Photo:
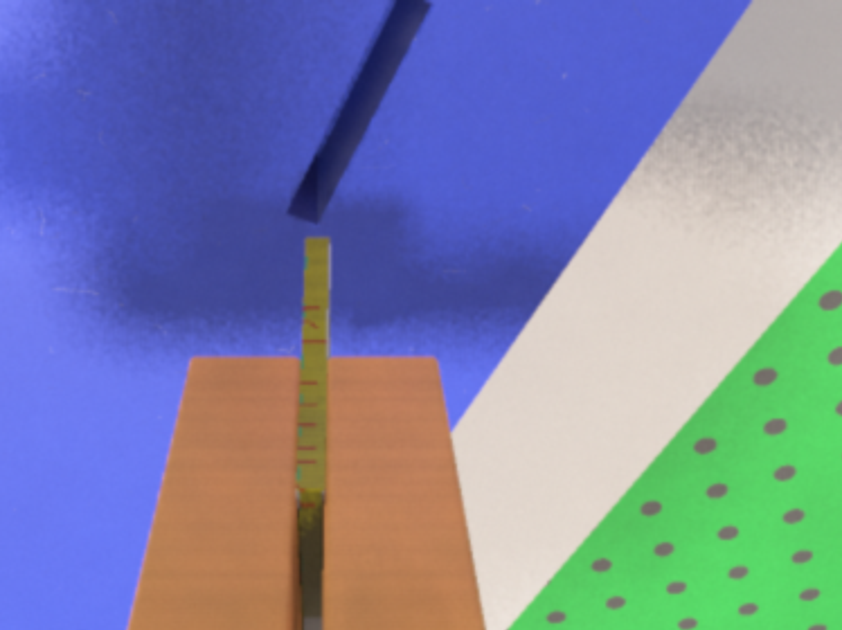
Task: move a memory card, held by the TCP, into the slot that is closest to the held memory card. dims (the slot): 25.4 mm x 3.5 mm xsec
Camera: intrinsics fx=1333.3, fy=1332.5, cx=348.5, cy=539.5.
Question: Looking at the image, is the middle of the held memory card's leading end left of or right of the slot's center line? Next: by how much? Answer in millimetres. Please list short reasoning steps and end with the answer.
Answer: Leading end at [319, 342], slot at [354, 116]
Gap along the axis ≈ 15.5 mm
Pushed straight in, it lands at [319, 247]
Its miss has a component of 36.7 px left
Scale that way ≈ 10.1 px/mm
Offset = 36.7 / 10.1 = 3.6 mm
Final answer: left, 3.6 mm

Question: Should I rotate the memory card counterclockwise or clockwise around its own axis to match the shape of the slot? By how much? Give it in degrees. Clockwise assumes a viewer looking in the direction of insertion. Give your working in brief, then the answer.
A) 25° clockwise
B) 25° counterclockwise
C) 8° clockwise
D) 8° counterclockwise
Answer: Across its leading end, its midline runs from [308, 342] to [330, 342]
Matched to the slot, that would run from [309, 339] to [329, 346]
So it's rolled about 25° counterclockwise
Final answer: A

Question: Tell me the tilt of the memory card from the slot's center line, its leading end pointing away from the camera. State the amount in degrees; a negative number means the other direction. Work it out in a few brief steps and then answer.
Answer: Leading end at [319, 342]
30 mm back along its center line: [314, 579]
If it were straight, that would be at [319, 580]
The difference has a component of 1.9 px towards the camera
At about 8.2 px/mm, that's 1.9 / 8.2 = 0.2 mm
Its rear end leans asin(0.2 / 30) = 0° that way
Final answer: 0

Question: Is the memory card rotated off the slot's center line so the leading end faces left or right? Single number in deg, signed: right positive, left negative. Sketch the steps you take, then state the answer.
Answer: Leading end at [319, 342]
30 mm back along its center line: [314, 579]
If it were straight, that would be at [319, 580]
The difference has a component of 5.6 px left
At about 12.51 px/mm, that's 5.6 / 12.51 = 0.4 mm
Its rear end leans asin(0.4 / 30) = 1° that way, so its leading end points right
Final answer: 1

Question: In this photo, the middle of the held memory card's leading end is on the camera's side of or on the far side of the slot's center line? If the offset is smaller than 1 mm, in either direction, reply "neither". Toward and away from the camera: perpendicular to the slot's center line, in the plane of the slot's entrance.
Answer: far side

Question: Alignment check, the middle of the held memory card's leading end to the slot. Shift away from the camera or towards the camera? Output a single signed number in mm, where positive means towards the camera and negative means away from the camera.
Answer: 14.8

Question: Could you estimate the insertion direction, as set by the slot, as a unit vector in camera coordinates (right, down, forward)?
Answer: [-0.01, -0.74, 0.68]

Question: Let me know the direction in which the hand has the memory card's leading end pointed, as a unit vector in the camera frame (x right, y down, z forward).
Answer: [0.00, -0.73, 0.68]

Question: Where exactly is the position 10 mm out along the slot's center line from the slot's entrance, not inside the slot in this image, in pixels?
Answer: [356, 174]

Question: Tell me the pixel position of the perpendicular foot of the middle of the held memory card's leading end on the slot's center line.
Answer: [357, 208]
